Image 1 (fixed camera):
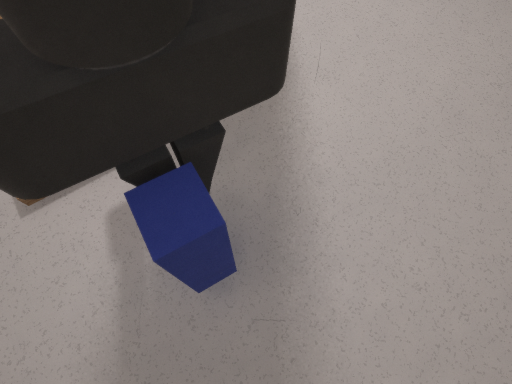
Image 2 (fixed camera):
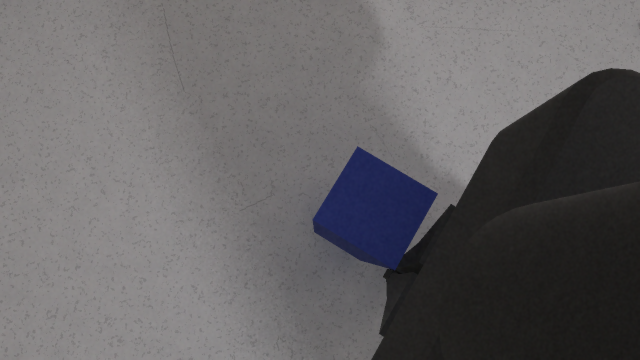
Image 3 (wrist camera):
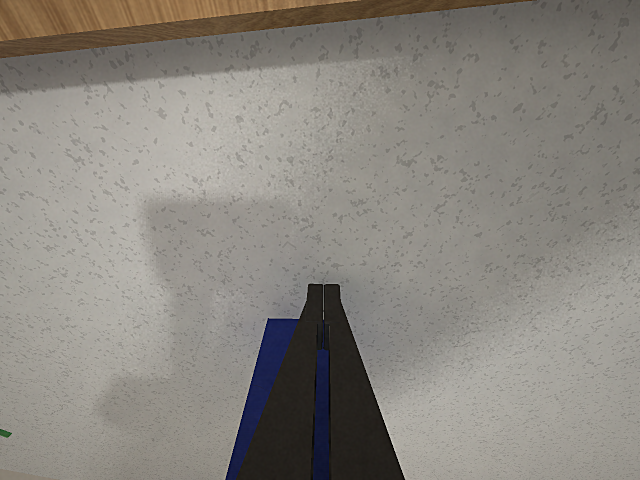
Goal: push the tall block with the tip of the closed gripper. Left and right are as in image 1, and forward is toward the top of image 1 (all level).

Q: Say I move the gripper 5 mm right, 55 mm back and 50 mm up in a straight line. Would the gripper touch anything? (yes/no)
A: yes
